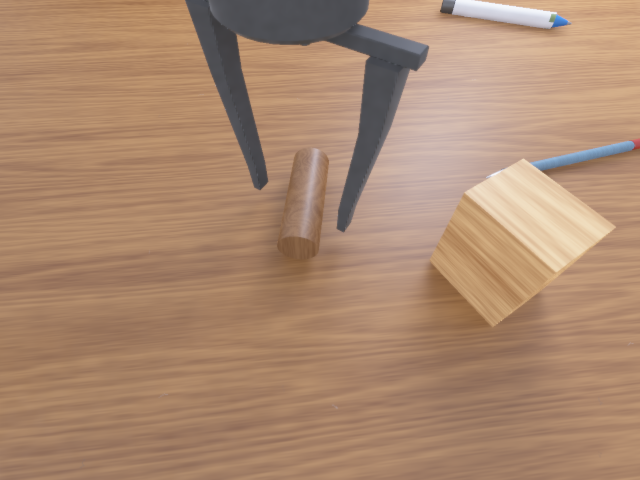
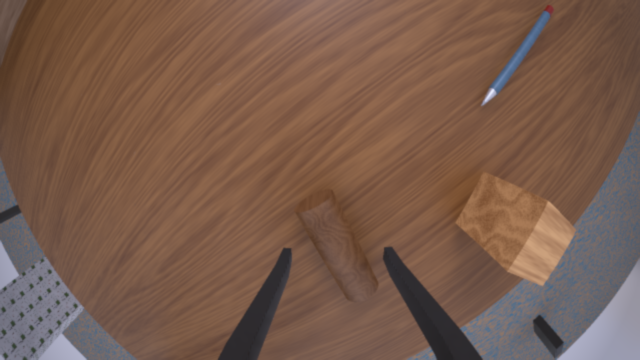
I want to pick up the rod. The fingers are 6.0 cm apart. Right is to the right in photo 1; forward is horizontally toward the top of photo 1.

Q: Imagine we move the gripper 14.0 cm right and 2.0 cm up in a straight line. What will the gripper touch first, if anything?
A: The rod
